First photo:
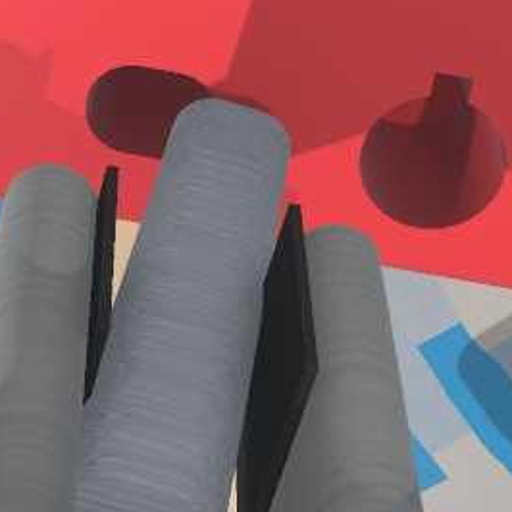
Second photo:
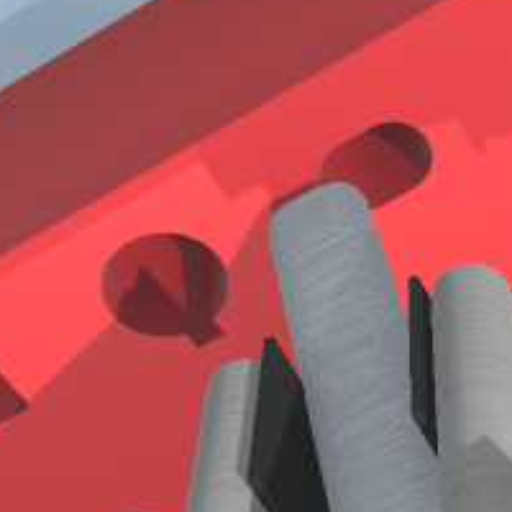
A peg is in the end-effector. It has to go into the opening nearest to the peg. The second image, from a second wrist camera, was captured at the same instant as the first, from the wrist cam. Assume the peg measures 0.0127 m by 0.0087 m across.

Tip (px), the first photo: [231, 141]
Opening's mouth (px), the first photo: [151, 113]
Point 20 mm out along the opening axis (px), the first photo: [140, 199]
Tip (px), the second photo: [318, 221]
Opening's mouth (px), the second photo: [375, 167]
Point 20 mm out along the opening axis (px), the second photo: [393, 260]
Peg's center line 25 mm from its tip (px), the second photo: [352, 338]
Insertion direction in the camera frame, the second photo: [-0.10, -0.49, 0.87]
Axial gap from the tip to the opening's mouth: 4.2 mm
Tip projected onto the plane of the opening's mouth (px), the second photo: [316, 203]
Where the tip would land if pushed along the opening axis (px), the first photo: [232, 125]

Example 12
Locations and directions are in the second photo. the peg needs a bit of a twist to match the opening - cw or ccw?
ccw

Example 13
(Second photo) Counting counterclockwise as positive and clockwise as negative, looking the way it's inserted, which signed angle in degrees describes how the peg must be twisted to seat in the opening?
3.9°

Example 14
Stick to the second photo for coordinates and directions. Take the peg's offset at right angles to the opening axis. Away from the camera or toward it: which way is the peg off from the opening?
away

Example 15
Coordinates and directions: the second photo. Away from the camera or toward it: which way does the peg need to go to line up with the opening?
toward

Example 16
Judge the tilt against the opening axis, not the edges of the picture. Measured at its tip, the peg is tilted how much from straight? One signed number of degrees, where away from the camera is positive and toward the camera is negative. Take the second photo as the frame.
+2.1°

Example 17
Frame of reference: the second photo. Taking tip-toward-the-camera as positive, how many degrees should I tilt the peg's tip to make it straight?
2.1 degrees

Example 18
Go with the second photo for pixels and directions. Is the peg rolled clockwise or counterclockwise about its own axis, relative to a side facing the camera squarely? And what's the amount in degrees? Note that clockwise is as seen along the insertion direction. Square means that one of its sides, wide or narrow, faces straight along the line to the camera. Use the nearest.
14.3° counterclockwise

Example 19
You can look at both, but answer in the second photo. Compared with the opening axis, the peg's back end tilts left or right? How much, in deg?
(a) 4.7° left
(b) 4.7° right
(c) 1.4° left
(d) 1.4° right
b

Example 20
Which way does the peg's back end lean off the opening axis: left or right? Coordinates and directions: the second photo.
Right

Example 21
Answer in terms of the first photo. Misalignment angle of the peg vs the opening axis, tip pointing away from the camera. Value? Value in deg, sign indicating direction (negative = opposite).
0.5
